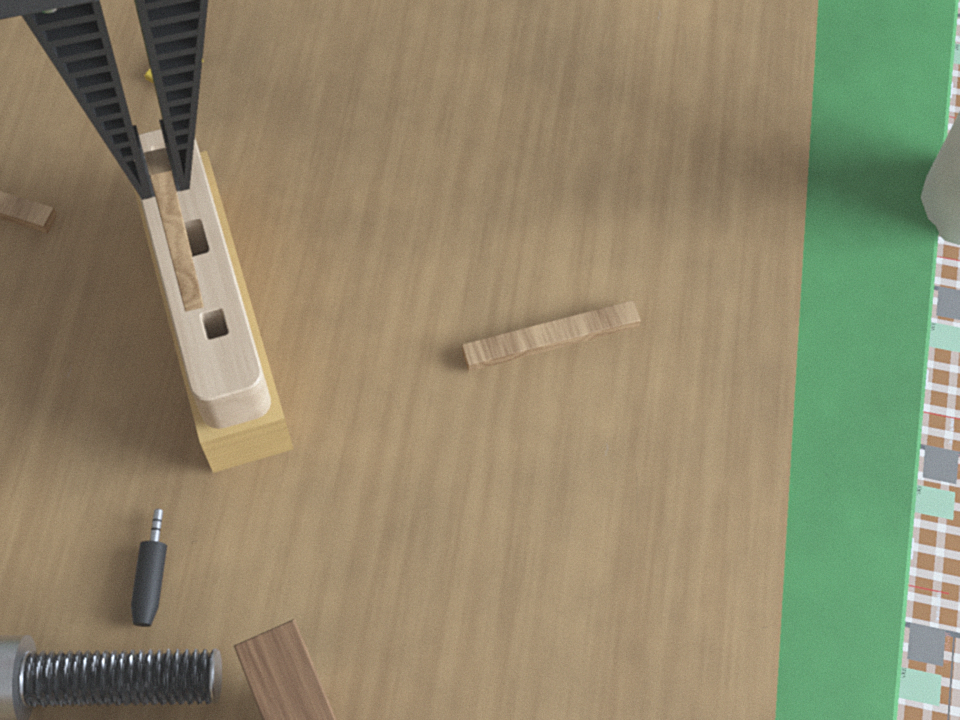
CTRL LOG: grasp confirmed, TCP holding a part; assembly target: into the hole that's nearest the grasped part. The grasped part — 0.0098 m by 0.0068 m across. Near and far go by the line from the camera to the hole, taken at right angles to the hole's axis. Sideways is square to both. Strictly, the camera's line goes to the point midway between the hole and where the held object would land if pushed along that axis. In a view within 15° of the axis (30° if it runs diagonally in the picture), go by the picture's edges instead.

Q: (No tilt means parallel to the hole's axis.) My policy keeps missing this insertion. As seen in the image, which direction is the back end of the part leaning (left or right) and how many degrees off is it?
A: Right, 4 degrees
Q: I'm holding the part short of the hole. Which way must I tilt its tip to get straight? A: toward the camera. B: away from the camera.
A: B
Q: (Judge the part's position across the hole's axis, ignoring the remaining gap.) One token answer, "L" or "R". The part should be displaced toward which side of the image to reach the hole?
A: R
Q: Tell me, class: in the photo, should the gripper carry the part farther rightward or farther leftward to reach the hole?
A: It should carry it farther rightward.
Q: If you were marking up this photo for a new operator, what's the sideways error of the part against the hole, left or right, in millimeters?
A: Left, 4.6 mm
